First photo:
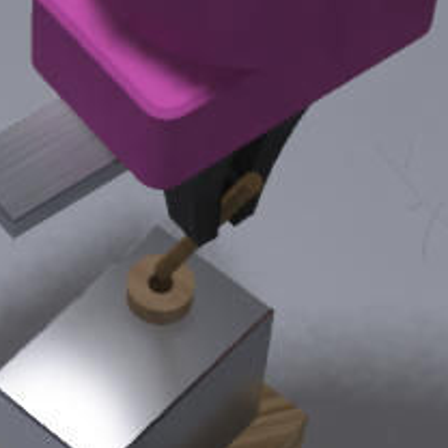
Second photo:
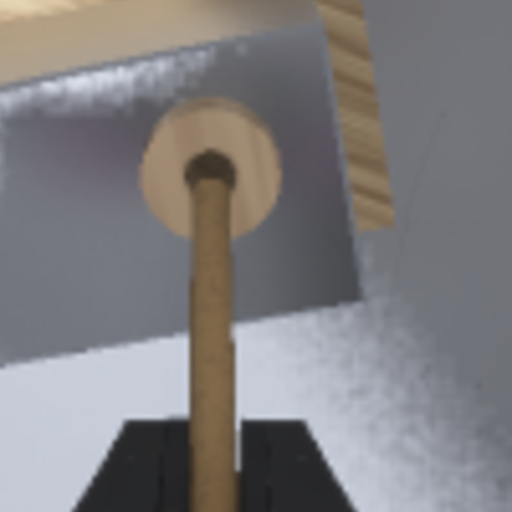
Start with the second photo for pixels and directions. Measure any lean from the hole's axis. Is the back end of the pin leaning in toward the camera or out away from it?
away
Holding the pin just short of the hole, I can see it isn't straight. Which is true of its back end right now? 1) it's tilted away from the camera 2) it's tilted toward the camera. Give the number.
1
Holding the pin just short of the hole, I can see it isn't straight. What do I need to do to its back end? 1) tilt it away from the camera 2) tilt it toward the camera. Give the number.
2
